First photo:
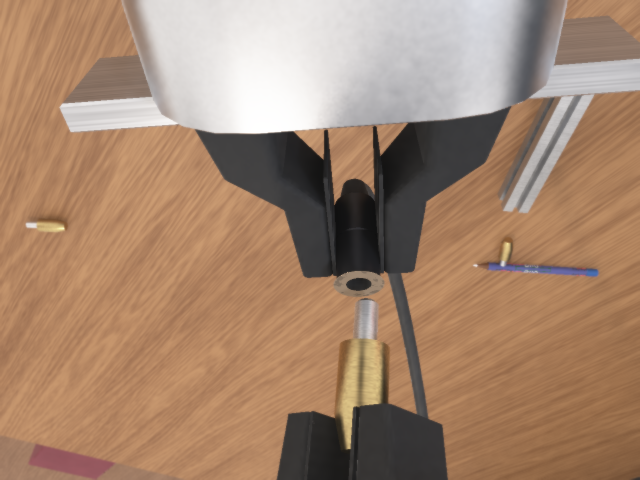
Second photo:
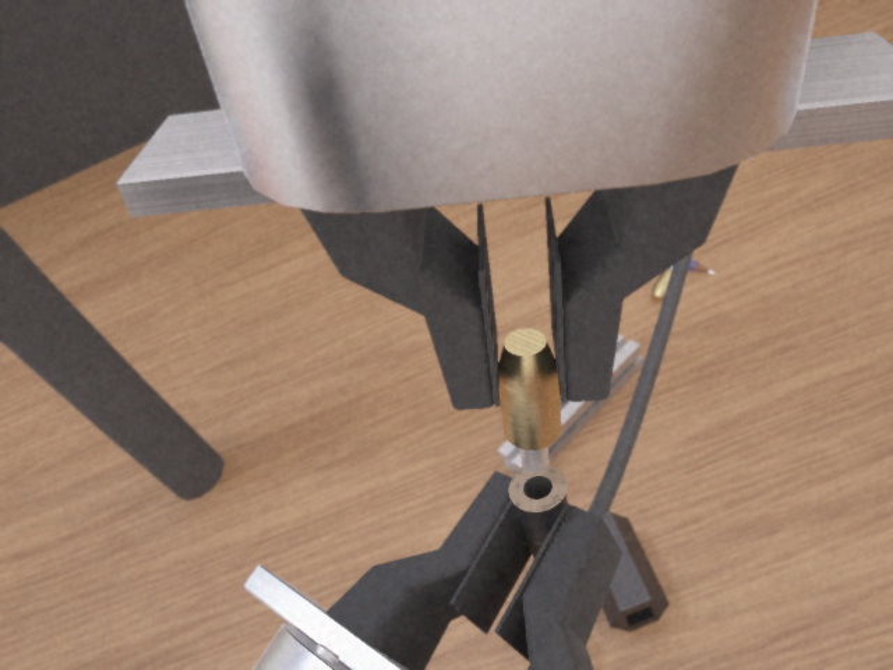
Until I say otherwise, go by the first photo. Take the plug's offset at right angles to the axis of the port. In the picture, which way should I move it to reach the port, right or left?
left
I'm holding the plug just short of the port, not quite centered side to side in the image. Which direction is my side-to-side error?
Rightward.
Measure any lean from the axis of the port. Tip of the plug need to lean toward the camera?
No
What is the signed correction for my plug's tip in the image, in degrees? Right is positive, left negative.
-5.9°
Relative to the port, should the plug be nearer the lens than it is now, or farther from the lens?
Nearer
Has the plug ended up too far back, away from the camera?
Yes
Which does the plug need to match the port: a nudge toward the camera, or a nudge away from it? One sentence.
It needs a nudge toward the camera.
